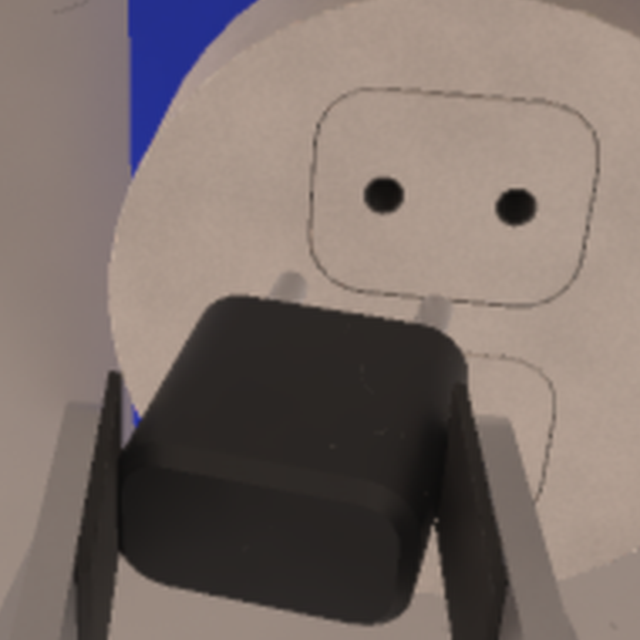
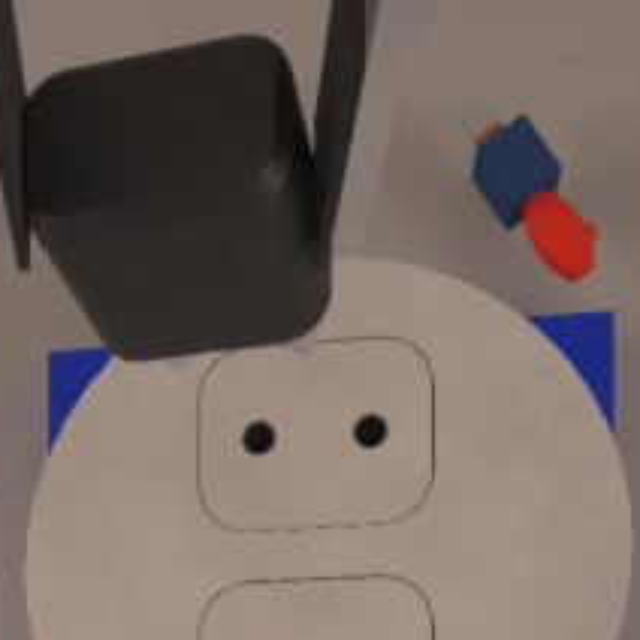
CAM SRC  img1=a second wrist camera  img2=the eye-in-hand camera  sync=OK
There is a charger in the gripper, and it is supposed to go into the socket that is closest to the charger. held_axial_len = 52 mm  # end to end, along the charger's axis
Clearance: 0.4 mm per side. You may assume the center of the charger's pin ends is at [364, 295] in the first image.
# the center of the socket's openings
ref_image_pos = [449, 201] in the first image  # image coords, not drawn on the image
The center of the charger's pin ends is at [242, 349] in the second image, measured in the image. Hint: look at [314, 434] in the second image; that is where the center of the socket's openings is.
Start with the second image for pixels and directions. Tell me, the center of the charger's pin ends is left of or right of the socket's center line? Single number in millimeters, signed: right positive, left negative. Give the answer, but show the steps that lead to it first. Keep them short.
Tip at [242, 349], socket at [314, 434]
Gap along the axis ≈ 29.8 mm
Pushed straight in, it lands at [256, 442]
Its miss has a component of 58.4 px left
Scale that way ≈ 5.88 px/mm
Offset = 58.4 / 5.88 = 9.9 mm
=> -9.9
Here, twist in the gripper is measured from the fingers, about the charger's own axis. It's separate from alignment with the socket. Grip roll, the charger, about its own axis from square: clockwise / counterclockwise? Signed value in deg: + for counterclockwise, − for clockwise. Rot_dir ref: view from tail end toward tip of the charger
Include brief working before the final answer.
Across its tip, its midline runs from [168, 360] to [319, 339]
Square in the fingers, that would run from [168, 359] to [319, 340]
So it's rolled about 1° counterclockwise
=> 1
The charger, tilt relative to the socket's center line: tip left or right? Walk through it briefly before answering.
Tip at [242, 349]
50 mm back along its center line: [153, 142]
If it were straight, that would be at [207, 115]
The difference has a component of 57.4 px left
At about 8.82 px/mm, that's 57.4 / 8.82 = 6.5 mm
Its tail end leans asin(6.5 / 50) = 7° that way, so its tip points right
=> Right
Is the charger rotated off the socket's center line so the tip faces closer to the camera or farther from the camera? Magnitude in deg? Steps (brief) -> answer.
If it were straight, the charger would be seen about 29° from end-on
It's seen about 28° from end-on
Its tail end leans 29 - 28 = 1° closer to the camera, so its tip points farther from the camera
=> Farther, 1 degree
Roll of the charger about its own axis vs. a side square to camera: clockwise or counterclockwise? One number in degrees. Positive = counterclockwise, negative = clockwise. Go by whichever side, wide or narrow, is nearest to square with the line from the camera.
-23
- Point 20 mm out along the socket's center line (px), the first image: [444, 264]
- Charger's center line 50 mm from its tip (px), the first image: [262, 532]
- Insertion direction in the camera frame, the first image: [0.15, -0.56, 0.81]
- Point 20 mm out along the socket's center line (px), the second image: [311, 374]
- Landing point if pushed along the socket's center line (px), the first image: [380, 199]
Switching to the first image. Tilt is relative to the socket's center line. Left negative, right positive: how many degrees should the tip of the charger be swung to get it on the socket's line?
-7°
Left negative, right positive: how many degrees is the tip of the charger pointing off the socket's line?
7°
